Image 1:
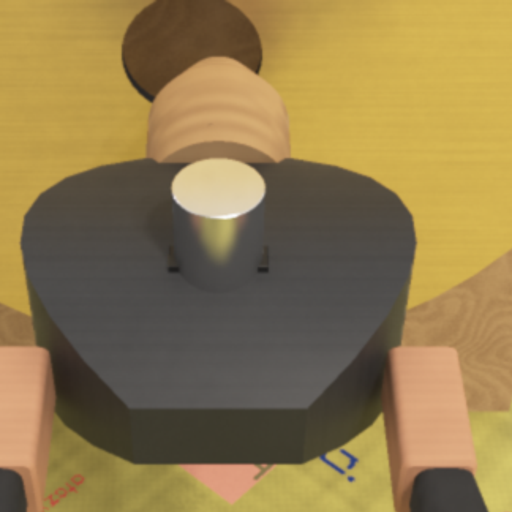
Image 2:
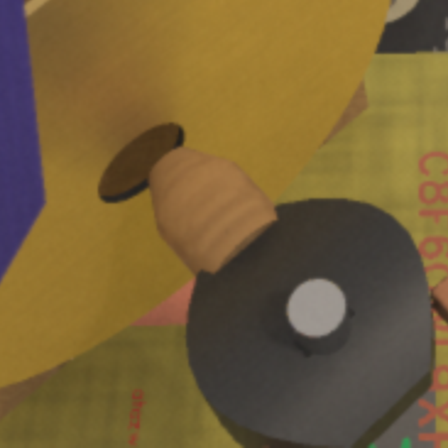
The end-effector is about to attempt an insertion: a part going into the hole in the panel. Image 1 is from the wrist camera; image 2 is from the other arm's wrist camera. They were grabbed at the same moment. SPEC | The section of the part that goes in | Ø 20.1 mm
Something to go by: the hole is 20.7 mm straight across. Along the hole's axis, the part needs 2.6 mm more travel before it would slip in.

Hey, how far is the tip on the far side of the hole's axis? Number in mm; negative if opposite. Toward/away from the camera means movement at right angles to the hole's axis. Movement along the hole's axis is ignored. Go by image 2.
3.9
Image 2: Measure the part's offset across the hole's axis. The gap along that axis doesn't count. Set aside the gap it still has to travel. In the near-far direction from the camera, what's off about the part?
It's too far from the camera.
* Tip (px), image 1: [218, 86]
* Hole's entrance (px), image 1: [191, 56]
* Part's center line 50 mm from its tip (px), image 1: [218, 327]
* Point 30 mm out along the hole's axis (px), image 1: [188, 186]
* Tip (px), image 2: [169, 166]
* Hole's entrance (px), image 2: [142, 163]
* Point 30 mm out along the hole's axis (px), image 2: [235, 269]
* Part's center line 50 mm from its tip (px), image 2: [330, 347]
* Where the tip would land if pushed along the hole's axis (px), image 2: [161, 157]
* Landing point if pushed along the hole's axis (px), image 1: [218, 76]
